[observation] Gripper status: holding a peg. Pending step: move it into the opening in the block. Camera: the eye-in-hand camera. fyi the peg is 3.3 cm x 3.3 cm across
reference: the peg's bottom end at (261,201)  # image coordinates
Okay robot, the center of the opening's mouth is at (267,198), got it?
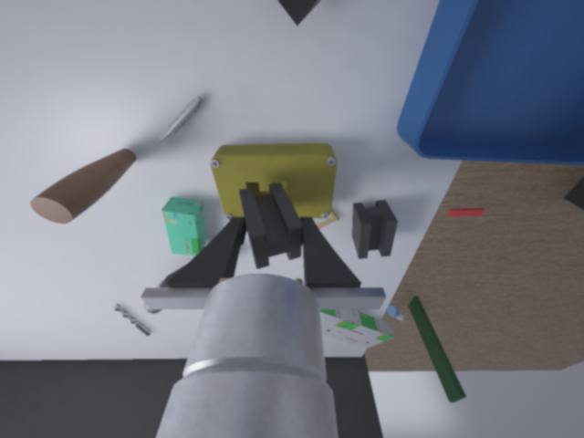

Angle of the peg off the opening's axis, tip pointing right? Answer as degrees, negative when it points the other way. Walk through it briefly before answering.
Tip at (261,201)
50 mm back along its center line: (277,246)
If it were straight, that would be at (252,248)
The difference has a component of 24.5 px right
At about 1.54 px/mm, that's 24.5 / 1.54 = 15.9 mm
Its tail end leans asin(15.9 / 50) = 19° that way, so its tip points left
So: -19
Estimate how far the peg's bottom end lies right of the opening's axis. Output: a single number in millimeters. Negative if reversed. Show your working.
Tip at (261,201), opening at (267,198)
Gap along the axis ≈ 11.8 mm
Pushed straight in, it lands at (263,193)
Its miss has a component of 5.5 px left
Scale that way ≈ 1.15 px/mm
Offset = 5.5 / 1.15 = 4.8 mm
So: -4.8
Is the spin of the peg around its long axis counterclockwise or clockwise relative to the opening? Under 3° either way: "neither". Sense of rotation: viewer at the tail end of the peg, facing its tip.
neither
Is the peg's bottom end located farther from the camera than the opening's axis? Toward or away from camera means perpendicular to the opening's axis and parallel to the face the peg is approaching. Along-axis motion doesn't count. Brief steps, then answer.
Tip at (261,201), opening at (267,198)
Gap along the axis ≈ 11.8 mm
Pushed straight in, it lands at (263,193)
Its miss has a component of 4.5 px closer to the camera
Scale that way ≈ 0.92 px/mm
Offset = 4.5 / 0.92 = 4.9 mm
So: no
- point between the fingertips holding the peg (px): (272,222)
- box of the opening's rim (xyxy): [246, 181, 287, 213]
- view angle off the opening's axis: 37°
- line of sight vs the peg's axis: 39°
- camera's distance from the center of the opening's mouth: 19.1 cm
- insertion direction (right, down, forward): [0.00, -0.62, 0.78]
